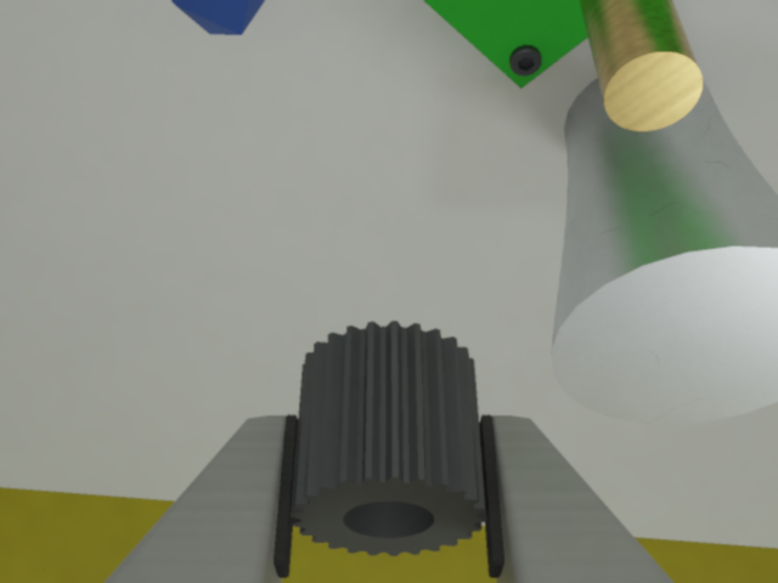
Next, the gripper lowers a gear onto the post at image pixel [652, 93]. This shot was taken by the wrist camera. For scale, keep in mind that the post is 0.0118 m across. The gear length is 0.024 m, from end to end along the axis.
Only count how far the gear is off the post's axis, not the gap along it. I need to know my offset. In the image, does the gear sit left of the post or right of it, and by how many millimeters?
Left of it, 39.3 mm

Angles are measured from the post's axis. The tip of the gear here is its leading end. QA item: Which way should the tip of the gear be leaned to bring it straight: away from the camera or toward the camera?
The tip should be leaned 2° away from the camera.

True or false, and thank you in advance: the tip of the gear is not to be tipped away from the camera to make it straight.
False

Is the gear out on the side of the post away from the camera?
Yes

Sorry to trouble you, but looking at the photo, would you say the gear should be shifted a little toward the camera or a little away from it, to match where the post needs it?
toward

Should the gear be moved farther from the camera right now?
No
